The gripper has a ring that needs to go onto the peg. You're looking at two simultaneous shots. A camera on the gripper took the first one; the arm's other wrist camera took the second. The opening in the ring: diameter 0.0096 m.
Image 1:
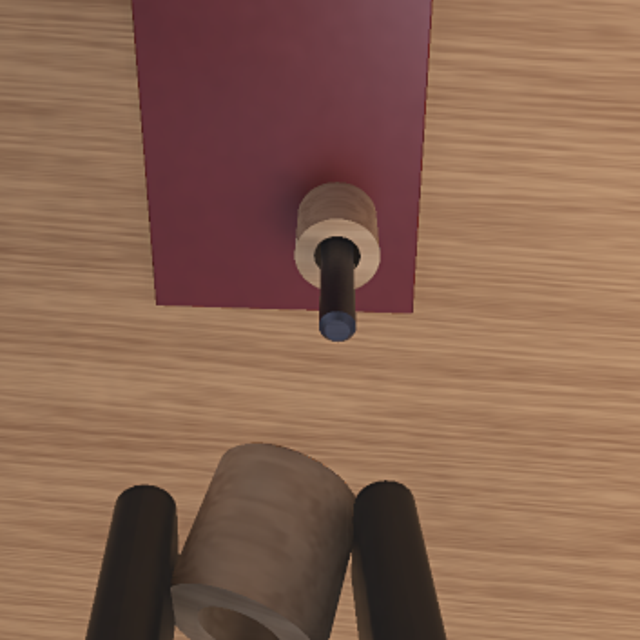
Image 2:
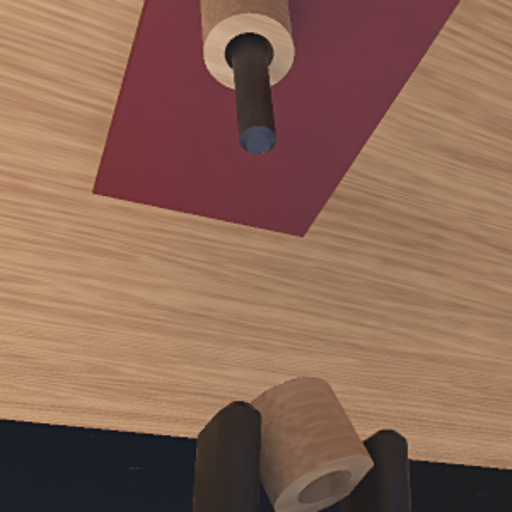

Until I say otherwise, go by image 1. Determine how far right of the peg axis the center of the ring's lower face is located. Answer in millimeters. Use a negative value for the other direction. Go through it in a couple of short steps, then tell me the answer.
Leading end at (288, 489), peg at (337, 331)
Gap along the axis ≈ 46.1 mm
Pushed straight on, it lands at (303, 266)
Its miss has a component of 36.0 px left
Scale that way ≈ 5.69 px/mm
Offset = 36.0 / 5.69 = 6.3 mm
=> -6.3
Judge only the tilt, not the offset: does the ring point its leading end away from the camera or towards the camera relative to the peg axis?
towards
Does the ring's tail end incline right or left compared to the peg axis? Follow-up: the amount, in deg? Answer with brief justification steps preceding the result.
Leading end at (288, 489)
10 mm back along its center line: (260, 574)
If it were straight, that would be at (283, 567)
The difference has a component of 23.9 px left
At about 9.23 px/mm, that's 23.9 / 9.23 = 2.6 mm
Its tail end leans asin(2.6 / 10) = 15° that way, so its leading end points right
=> left, 15°
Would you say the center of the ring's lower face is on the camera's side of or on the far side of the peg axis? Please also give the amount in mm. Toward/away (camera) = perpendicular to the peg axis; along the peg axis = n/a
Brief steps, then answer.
Image 1: leading end at (288, 489), peg at (337, 331)
Image 2: leading end at (284, 409), peg at (258, 145)
Let g be the gap along the axis, d the offset away from image 1's camera, and s the offset to the right in image 1
s ≈ -6.3 mm
In image 1 it looks 18.1 mm out along the axis: 0.62 g + 0.78 d + 0.03 s = 18.1
In image 2 it looks 42.9 mm out along the axis: 0.71 g - 0.64 d - 0.31 s = 42.9
Solving: g = 45.9 mm, d = -13.0 mm
=> camera's side, 13.0 mm
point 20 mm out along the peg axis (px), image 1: (337, 414)
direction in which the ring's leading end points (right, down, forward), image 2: [-0.42, -0.78, 0.47]
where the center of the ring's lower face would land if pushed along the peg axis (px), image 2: (263, 200)
